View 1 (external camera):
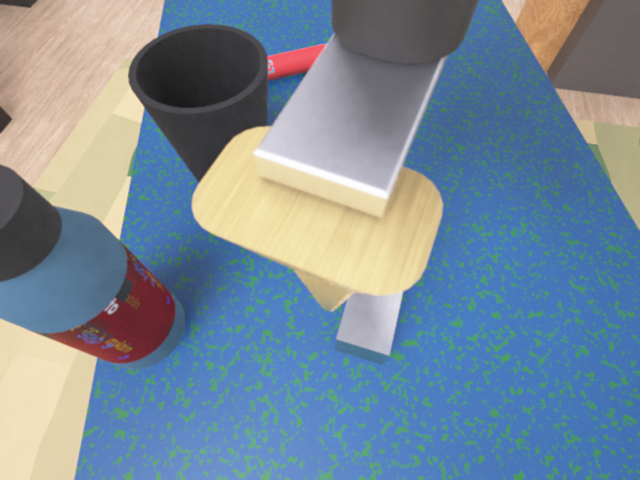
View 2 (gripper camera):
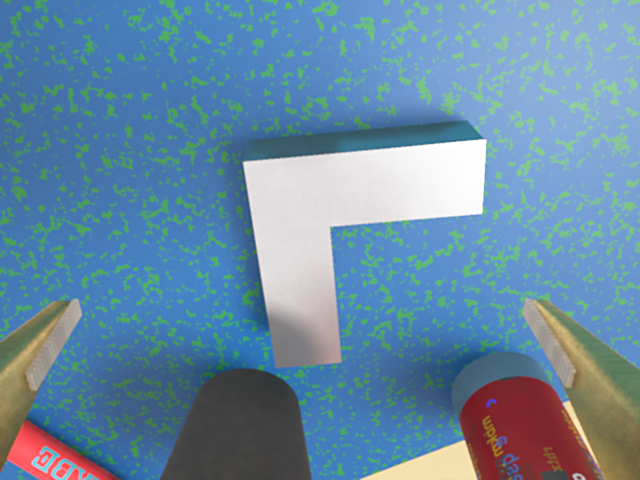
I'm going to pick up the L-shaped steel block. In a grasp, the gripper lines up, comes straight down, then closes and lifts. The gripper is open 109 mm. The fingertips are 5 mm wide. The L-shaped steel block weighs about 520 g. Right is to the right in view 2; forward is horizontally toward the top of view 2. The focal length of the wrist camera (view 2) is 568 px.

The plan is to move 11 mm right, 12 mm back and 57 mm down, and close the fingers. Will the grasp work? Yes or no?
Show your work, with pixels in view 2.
Open fingertips: [177, 240] and [493, 241]
Their height above the table: 12 mm
Way in: clear.
The fingers overlap it by 10 mm from their tips.
Width at the pads: 24 mm
Once gripped, the pads press on it about 5° from head-on.
Weight: about 520 g
Center of mass: [334, 225], 15 mm horizontally from the middle of where it's gripped
The pads can hold that.
Answer: Yes

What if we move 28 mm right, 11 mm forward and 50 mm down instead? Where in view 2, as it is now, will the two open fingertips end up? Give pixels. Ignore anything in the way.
[221, 186] and [564, 187]

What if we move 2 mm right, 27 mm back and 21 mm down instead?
[128, 340] and [490, 339]

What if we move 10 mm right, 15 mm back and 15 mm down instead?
[147, 320] and [533, 319]
